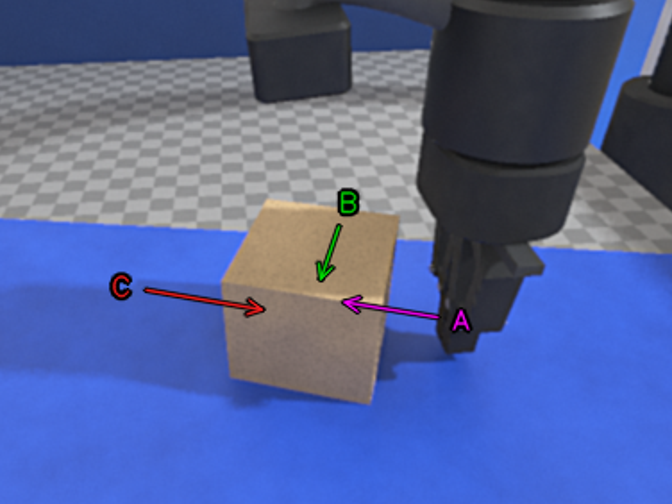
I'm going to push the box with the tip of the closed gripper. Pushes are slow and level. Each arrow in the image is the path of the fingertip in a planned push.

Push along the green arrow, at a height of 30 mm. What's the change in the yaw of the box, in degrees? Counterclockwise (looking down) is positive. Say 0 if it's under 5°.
0
